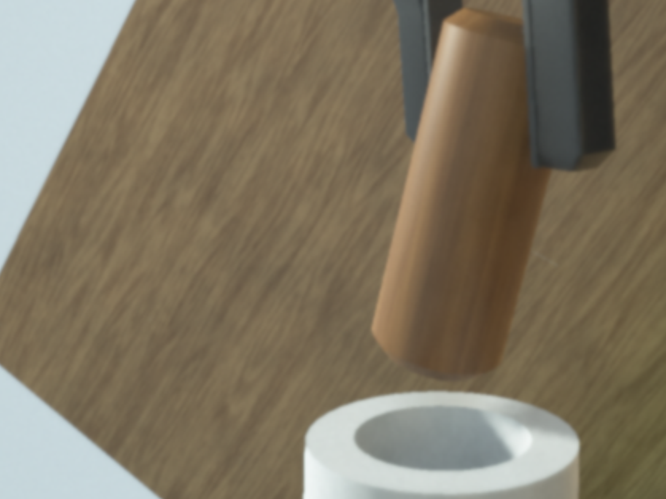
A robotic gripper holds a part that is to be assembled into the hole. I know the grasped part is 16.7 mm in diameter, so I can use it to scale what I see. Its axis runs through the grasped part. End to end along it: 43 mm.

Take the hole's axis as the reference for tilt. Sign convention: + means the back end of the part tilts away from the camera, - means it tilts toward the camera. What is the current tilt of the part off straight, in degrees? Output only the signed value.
-10
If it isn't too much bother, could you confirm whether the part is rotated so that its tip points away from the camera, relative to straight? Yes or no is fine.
Yes
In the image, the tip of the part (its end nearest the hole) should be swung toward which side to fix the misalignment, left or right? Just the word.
right
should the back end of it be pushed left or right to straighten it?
left
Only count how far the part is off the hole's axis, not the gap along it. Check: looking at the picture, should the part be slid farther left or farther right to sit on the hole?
Farther right
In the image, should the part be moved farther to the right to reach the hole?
Yes
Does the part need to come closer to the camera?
Yes.
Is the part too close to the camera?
No.
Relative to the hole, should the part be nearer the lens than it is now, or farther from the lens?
Nearer
